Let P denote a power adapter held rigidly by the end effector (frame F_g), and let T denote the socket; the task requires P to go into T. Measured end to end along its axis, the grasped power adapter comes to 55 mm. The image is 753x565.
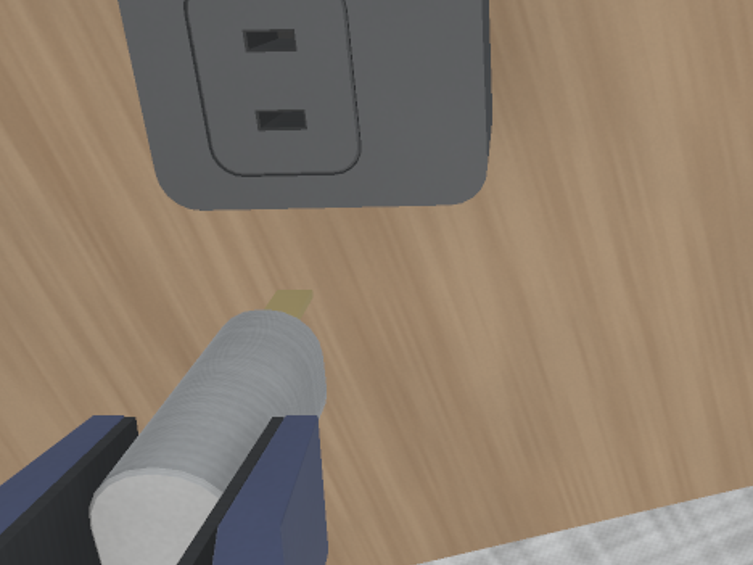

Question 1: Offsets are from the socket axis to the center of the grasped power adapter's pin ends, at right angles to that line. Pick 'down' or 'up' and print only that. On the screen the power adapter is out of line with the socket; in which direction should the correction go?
up
